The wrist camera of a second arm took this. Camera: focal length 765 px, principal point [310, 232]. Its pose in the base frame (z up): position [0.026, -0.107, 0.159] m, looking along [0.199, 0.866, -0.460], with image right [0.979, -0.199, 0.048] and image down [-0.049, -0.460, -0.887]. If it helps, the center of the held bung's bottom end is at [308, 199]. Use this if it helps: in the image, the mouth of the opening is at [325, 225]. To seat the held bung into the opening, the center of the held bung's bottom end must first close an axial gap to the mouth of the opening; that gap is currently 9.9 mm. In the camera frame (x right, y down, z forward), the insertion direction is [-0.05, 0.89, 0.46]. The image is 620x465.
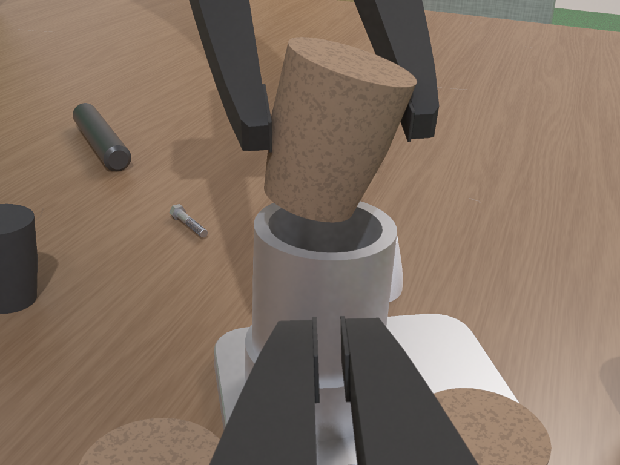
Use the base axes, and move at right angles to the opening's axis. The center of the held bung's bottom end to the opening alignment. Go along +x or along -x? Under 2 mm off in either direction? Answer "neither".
+x

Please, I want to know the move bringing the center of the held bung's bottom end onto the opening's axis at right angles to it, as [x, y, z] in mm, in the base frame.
[6.0, 4.1, 0.0]

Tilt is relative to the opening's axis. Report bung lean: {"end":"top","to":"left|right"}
{"end":"top","to":"right"}

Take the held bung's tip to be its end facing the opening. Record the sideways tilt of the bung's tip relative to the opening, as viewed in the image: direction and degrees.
Left, 14°

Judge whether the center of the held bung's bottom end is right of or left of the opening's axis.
Left

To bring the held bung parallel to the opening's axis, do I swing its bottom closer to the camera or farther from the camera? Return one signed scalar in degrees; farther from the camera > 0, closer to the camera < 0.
1

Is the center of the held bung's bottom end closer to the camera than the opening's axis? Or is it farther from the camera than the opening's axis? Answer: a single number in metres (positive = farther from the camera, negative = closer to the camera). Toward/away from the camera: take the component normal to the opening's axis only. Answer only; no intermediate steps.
-0.0053

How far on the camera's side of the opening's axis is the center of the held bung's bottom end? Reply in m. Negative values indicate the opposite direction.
0.0053

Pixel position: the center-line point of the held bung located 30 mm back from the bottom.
[343, 91]

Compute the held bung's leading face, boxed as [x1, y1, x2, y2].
[264, 177, 352, 222]

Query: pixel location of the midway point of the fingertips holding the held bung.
[341, 132]

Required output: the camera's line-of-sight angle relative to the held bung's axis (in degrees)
67 degrees

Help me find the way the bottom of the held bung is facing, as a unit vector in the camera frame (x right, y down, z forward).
[-0.28, 0.86, 0.43]

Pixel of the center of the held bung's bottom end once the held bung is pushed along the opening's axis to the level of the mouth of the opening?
[306, 232]
